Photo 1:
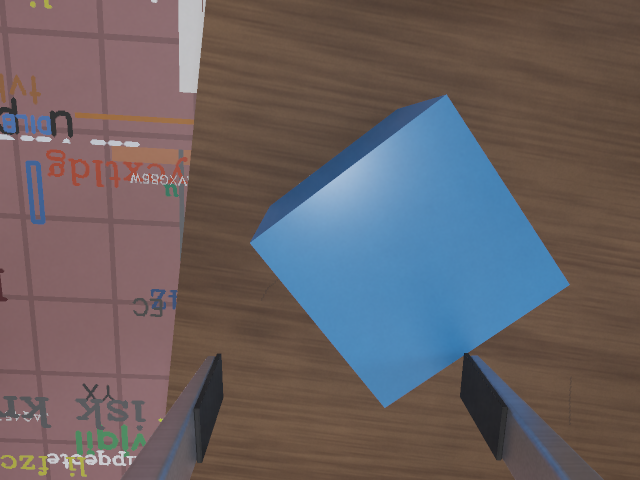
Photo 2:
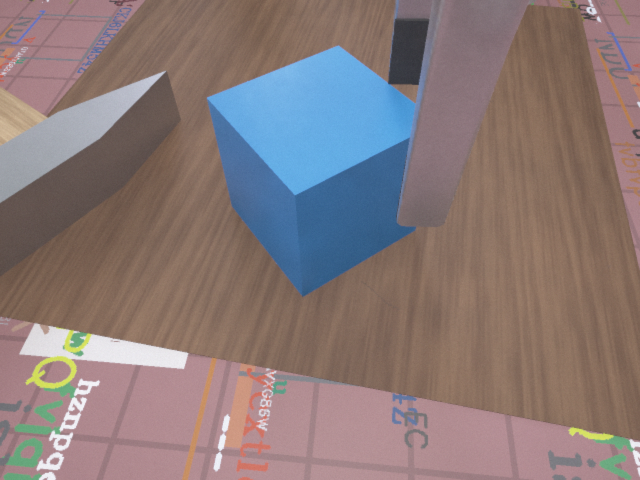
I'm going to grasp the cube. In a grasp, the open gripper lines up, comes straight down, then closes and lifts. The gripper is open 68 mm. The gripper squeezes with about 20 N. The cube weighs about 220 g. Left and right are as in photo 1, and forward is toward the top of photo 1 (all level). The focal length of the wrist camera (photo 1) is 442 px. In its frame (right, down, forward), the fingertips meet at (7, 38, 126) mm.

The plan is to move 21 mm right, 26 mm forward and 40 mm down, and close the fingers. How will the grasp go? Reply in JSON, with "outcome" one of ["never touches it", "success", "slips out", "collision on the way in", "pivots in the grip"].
{"outcome": "collision on the way in"}

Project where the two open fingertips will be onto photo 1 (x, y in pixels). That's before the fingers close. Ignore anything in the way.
(299, 250) and (488, 251)

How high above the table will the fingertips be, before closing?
23 mm
